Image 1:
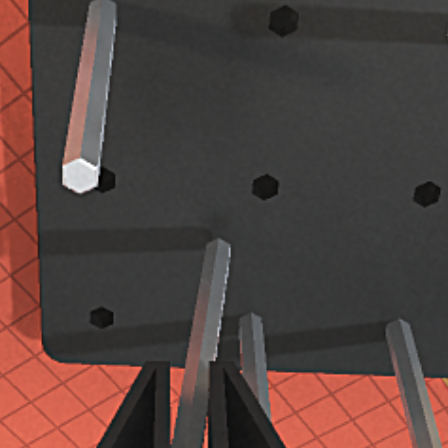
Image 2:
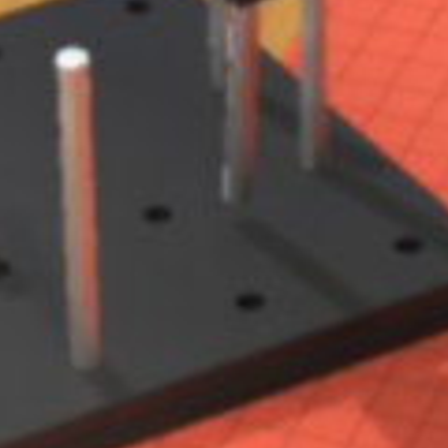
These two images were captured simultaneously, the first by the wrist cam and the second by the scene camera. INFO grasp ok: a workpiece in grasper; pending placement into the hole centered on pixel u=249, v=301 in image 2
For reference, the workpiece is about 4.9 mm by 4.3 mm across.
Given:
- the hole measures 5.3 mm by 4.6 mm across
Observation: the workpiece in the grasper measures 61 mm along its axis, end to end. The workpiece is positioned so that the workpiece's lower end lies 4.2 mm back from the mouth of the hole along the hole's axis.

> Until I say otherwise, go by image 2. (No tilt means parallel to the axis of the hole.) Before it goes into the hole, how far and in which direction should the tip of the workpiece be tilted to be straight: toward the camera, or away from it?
5.8° toward the camera

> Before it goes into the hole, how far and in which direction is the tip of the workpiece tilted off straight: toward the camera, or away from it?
5.8° away from the camera

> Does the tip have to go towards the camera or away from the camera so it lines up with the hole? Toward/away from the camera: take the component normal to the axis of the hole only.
towards

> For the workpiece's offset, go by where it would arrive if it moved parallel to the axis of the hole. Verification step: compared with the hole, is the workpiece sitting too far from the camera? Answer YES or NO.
YES

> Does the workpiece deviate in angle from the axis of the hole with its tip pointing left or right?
left

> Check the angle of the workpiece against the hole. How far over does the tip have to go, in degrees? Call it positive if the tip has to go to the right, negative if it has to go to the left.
+2.4°

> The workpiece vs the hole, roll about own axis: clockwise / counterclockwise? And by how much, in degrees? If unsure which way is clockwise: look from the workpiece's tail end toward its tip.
counterclockwise, 2.7 degrees

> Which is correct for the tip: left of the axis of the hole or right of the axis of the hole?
left

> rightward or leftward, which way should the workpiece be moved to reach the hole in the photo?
rightward
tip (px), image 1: [218, 249]
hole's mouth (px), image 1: [102, 180]
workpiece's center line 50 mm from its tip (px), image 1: [191, 423]
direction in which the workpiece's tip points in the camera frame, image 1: [0.11, -0.63, 0.77]
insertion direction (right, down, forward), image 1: [0.00, -0.65, 0.76]
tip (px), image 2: [237, 195]
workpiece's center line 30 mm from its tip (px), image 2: [244, 46]
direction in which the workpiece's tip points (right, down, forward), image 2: [-0.03, 0.73, 0.69]
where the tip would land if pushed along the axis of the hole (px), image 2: [237, 217]
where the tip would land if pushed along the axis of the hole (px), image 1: [218, 237]

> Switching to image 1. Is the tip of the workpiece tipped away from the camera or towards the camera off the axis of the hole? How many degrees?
away, 1.0 degrees
